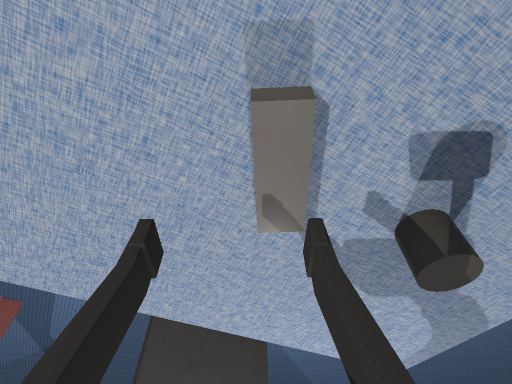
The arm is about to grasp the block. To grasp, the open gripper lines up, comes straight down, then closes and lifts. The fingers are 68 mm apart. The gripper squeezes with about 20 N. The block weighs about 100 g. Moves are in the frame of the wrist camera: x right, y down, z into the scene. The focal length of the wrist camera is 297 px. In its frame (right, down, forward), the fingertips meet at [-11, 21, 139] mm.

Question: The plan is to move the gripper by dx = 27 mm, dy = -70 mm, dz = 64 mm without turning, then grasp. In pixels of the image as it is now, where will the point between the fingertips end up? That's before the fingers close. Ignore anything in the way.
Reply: [279, 119]

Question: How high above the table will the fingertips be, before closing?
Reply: 15 mm

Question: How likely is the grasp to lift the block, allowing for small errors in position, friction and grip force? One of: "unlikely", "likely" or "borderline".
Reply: likely

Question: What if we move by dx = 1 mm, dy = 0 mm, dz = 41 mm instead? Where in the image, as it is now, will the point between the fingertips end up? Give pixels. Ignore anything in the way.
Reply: [239, 226]

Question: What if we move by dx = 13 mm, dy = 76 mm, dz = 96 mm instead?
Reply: [258, 314]

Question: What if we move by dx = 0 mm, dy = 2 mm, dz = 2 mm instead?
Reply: [232, 240]

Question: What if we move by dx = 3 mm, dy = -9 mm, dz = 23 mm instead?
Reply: [242, 212]

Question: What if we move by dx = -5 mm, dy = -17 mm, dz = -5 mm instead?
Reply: [219, 200]

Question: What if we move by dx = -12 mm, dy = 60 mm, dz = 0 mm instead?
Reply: [207, 365]

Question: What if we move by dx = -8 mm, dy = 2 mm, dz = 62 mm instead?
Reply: [228, 225]

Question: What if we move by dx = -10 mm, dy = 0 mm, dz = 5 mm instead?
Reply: [212, 234]
